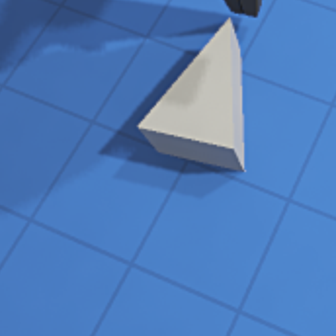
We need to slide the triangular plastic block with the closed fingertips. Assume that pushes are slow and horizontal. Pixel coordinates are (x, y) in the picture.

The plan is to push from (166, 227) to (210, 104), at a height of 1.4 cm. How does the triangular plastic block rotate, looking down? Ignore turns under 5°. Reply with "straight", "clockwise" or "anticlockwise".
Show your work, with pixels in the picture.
In the picture, it goes mostly up.
The center of mass is at (208, 109).
The push's line passes through the center of mass.
Pushing up, through the center of mass, slides it with almost no turn.
Answer: straight
